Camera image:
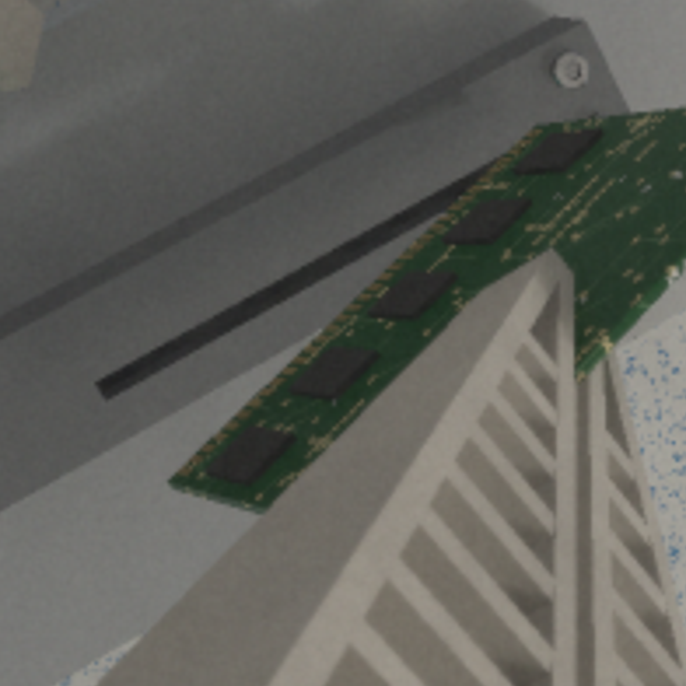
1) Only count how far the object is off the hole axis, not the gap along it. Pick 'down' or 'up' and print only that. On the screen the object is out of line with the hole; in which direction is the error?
down

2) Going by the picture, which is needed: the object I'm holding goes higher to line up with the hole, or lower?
higher

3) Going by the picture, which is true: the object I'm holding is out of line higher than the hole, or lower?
lower

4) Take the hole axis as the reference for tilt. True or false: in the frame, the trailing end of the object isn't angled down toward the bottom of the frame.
True

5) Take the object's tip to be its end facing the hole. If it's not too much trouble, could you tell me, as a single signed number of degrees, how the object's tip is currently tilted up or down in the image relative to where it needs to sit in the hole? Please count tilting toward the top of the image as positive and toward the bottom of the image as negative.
-8°

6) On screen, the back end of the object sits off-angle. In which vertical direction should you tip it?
Down

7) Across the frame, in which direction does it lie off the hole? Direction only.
right

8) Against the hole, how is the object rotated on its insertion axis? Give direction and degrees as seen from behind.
Anticlockwise 10°

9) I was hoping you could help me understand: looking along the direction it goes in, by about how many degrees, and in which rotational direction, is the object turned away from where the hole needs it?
10° counterclockwise

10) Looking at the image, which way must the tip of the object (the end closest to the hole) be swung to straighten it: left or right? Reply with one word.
right
